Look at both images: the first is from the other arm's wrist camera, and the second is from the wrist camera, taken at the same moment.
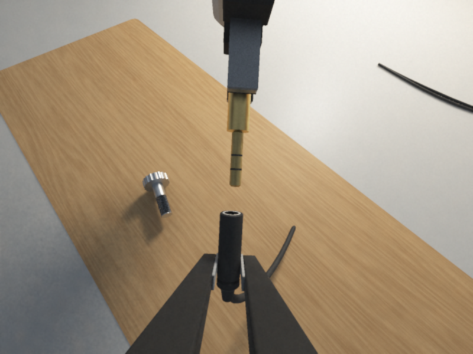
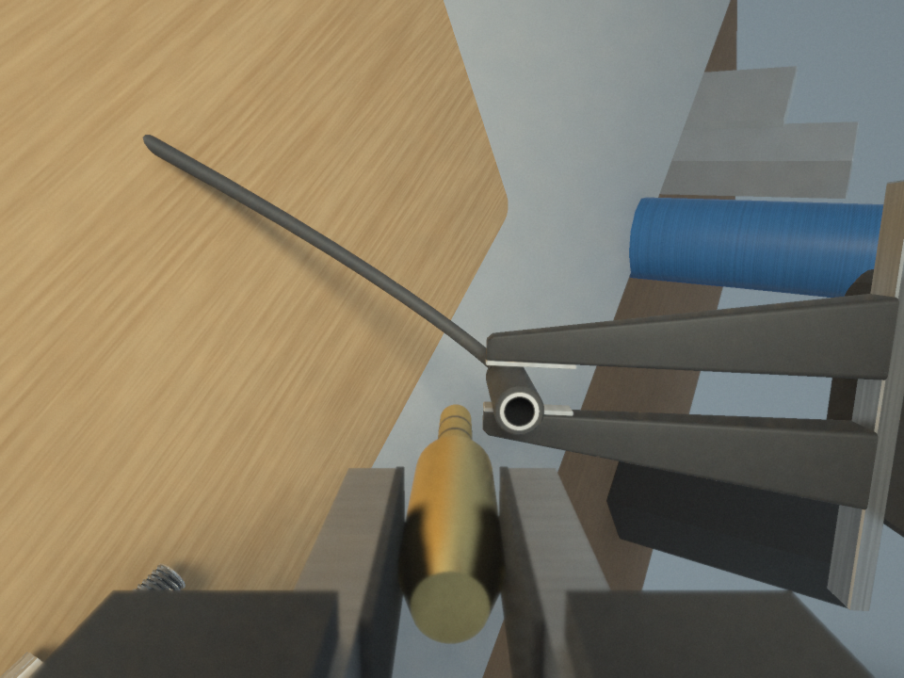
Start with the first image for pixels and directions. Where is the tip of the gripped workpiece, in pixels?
(235, 186)

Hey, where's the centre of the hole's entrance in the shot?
(231, 212)

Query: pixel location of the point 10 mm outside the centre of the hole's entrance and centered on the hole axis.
(232, 192)

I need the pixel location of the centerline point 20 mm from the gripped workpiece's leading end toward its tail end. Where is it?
(236, 149)

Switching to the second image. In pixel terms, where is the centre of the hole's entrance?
(519, 411)

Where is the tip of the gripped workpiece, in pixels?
(455, 418)

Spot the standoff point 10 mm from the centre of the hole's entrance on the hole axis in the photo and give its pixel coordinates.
(524, 424)

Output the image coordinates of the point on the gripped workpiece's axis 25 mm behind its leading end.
(454, 461)

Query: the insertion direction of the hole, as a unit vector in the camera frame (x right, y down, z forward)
[0.00, -0.16, 0.99]

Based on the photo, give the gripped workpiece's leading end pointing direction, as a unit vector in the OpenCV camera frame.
[0.01, -0.16, 0.99]

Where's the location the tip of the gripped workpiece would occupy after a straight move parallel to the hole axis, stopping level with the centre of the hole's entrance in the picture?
(455, 403)

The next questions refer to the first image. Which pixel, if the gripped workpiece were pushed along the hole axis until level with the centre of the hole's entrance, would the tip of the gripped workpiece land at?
(234, 207)

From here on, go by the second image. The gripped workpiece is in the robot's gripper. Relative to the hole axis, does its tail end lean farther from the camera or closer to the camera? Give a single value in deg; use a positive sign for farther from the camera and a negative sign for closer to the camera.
0

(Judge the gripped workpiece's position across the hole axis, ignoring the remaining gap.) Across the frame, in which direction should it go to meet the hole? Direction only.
right

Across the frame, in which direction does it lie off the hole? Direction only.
left

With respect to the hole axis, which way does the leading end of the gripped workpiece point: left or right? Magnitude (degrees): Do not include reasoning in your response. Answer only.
1 deg right

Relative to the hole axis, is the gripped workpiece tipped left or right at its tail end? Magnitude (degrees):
1 deg left

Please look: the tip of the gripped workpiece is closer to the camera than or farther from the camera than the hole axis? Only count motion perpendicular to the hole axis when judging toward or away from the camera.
closer
